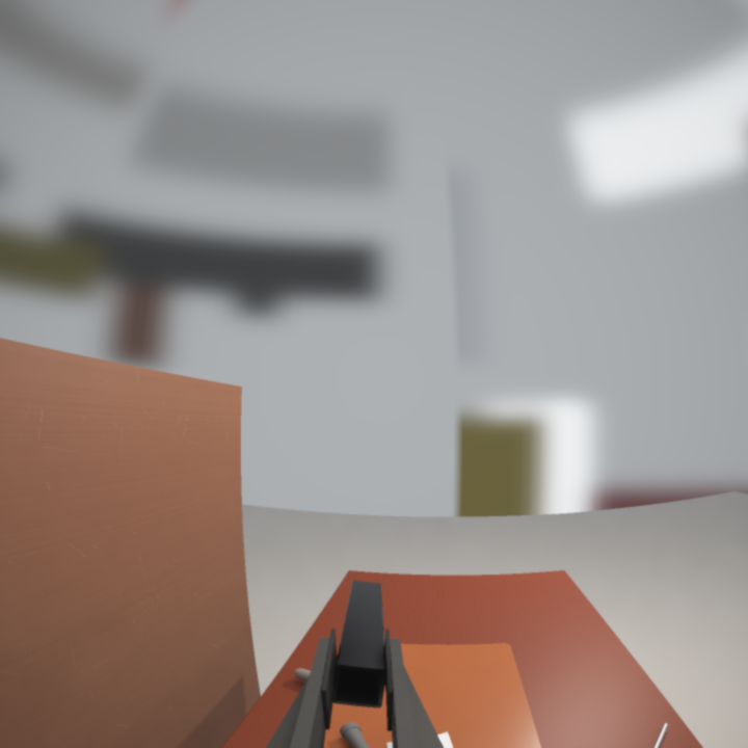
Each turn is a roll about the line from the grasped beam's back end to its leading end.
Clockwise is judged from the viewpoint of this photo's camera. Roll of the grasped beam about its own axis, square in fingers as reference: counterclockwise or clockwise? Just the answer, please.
clockwise
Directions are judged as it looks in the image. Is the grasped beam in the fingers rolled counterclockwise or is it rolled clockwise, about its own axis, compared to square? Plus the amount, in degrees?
clockwise, 7°
